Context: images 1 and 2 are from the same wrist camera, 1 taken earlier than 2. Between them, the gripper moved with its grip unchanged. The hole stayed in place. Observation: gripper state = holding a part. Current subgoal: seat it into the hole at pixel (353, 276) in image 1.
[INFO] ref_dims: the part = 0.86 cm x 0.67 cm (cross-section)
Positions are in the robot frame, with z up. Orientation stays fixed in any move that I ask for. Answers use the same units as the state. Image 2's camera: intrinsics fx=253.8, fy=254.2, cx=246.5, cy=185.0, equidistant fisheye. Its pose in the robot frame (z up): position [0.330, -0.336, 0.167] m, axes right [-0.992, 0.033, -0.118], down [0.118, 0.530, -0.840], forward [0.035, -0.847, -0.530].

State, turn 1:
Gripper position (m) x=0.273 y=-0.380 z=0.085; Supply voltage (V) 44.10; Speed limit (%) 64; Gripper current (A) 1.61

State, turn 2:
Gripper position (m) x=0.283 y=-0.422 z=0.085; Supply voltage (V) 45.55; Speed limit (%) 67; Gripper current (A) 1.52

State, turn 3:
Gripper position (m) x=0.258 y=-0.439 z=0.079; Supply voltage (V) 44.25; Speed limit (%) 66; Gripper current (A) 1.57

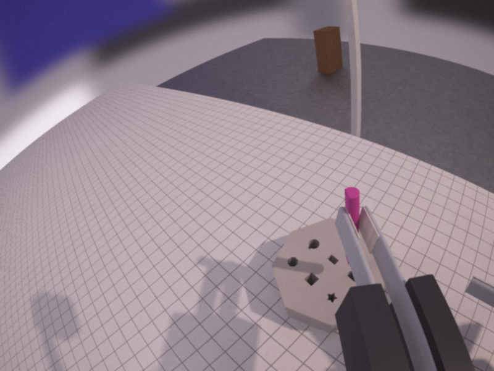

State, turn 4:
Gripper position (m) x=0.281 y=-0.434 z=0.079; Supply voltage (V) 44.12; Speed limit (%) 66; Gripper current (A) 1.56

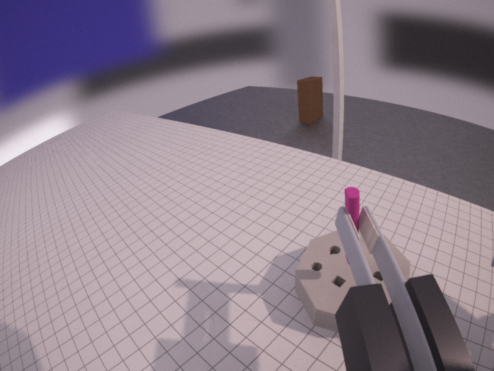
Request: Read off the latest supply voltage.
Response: 44.12 V
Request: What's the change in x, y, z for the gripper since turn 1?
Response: x=0.008 y=-0.054 z=-0.006
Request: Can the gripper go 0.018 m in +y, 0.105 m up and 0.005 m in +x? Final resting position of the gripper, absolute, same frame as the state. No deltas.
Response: x=0.286 y=-0.416 z=0.184
